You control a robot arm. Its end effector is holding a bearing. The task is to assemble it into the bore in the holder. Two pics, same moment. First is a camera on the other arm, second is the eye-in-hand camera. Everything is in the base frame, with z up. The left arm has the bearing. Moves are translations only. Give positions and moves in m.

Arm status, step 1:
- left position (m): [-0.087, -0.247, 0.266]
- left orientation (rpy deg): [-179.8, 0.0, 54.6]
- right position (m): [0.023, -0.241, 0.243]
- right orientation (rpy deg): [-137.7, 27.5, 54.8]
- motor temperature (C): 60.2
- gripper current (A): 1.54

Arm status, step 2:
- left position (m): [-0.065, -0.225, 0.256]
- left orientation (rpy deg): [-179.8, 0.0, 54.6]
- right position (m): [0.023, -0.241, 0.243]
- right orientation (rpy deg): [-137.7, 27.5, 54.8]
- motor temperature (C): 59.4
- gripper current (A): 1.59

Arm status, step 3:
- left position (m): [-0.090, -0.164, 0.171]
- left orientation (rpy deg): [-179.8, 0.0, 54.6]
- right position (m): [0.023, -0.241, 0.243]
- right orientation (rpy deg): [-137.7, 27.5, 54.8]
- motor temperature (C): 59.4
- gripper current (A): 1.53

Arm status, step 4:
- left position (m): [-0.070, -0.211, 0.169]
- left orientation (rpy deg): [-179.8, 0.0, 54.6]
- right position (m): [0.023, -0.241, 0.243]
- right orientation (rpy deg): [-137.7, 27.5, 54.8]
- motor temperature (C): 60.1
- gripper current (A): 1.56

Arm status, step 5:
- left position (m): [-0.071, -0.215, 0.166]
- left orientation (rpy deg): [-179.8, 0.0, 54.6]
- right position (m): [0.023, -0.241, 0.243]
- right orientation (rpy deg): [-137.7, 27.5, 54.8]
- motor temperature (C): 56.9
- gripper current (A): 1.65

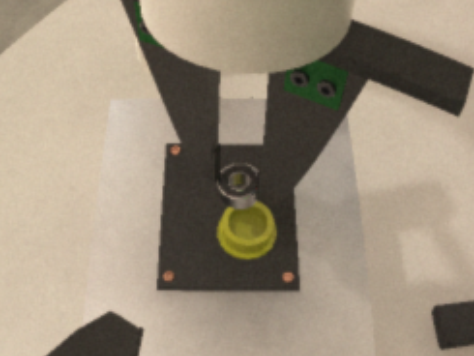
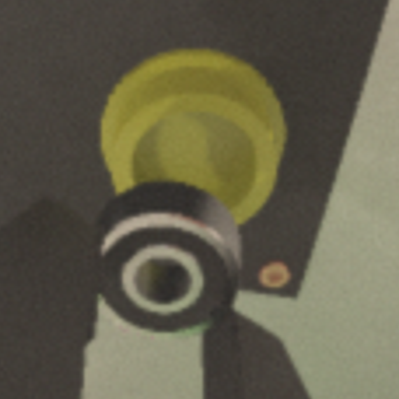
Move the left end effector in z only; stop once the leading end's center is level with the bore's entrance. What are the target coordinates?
[-0.071, -0.215, 0.142]

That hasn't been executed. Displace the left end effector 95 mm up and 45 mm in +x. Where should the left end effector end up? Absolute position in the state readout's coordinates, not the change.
[-0.026, -0.215, 0.261]
